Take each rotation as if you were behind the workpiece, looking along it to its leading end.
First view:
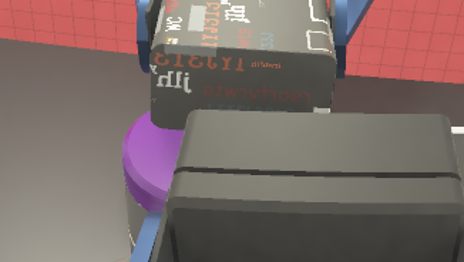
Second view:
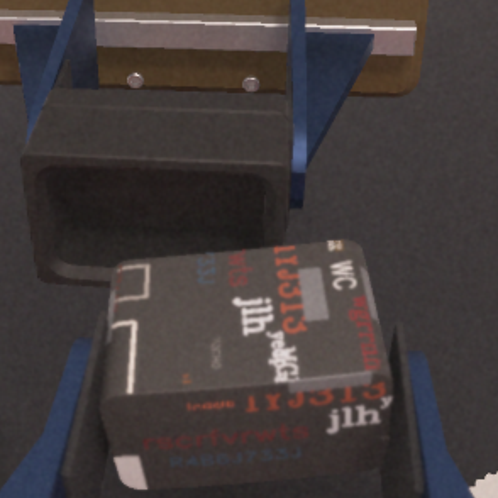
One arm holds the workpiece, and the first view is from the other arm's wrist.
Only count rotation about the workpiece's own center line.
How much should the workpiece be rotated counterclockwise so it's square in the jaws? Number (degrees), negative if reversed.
-6
